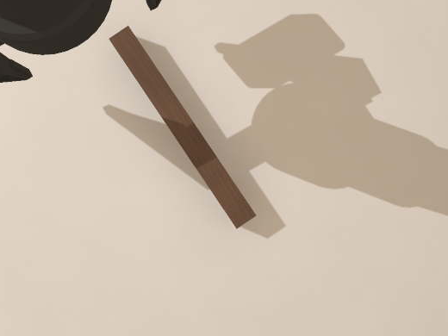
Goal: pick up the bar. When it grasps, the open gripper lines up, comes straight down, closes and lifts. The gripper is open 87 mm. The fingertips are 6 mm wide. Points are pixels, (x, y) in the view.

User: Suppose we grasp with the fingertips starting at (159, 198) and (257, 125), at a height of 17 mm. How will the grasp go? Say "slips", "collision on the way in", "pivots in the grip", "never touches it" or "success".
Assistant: success
